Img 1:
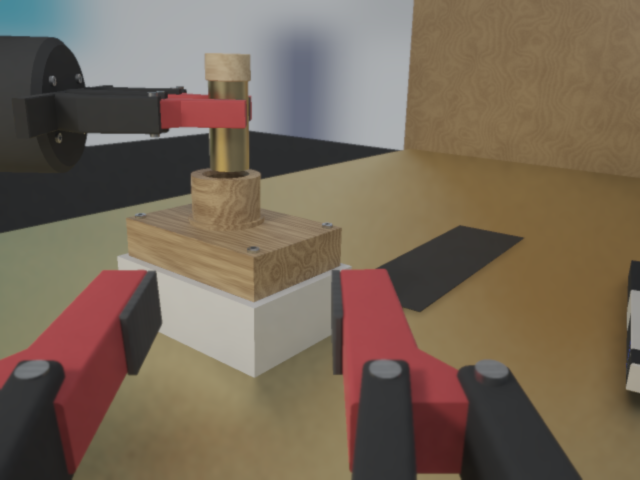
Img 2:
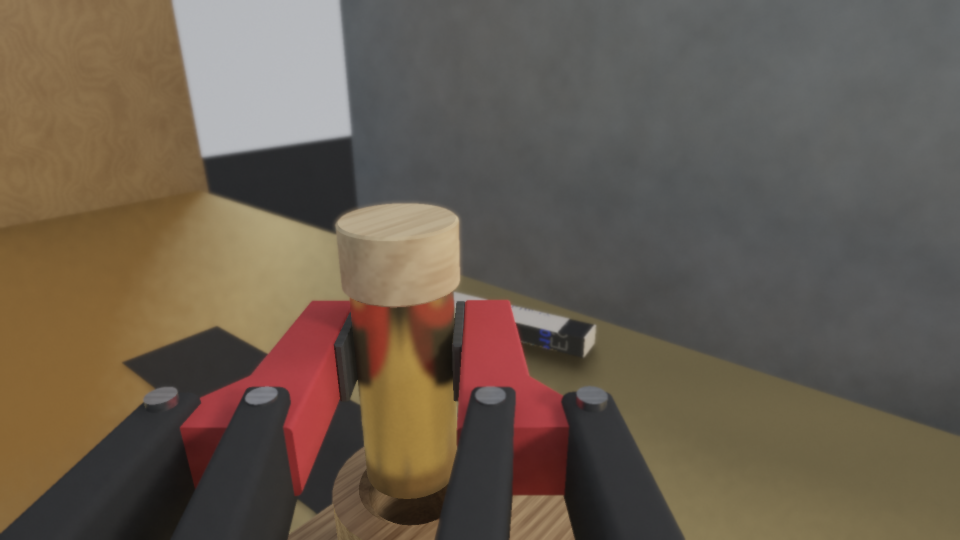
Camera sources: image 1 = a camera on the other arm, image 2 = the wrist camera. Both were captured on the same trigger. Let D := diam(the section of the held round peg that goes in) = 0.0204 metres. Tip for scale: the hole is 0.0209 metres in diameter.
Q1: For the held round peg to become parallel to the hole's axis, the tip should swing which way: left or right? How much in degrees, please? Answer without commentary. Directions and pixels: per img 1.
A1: 0°
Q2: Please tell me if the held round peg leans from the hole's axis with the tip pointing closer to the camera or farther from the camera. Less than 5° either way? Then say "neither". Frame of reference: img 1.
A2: neither
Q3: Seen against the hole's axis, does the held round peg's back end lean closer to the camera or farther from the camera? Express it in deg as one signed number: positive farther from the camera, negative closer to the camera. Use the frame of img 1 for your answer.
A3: 0
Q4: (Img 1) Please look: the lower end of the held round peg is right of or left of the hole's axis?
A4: right
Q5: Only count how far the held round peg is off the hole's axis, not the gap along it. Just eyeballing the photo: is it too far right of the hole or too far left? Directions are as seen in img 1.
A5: It's too far right.
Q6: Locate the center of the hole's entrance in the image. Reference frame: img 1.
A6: (225, 173)
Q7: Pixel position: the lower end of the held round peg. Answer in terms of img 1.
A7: (229, 168)
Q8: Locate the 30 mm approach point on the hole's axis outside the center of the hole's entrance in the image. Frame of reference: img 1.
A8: (224, 115)
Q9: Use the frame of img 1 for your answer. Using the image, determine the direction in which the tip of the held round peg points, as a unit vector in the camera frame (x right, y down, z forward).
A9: [-0.03, 0.96, 0.29]
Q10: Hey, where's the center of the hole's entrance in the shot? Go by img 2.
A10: (415, 481)
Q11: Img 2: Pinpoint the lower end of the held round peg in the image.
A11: (412, 464)
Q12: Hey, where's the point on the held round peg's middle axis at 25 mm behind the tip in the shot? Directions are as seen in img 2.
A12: (406, 369)
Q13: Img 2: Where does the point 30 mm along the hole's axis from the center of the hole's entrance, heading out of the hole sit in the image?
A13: (408, 365)
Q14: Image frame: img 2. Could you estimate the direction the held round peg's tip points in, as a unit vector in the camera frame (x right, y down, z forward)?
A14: [0.00, 0.93, 0.37]
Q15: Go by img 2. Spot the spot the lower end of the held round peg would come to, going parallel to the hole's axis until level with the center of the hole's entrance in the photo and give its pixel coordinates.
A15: (413, 474)
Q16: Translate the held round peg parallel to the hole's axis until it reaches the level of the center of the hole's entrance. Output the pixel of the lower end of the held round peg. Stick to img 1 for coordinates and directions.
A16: (229, 173)
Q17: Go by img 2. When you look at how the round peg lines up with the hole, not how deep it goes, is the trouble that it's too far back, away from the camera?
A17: Yes
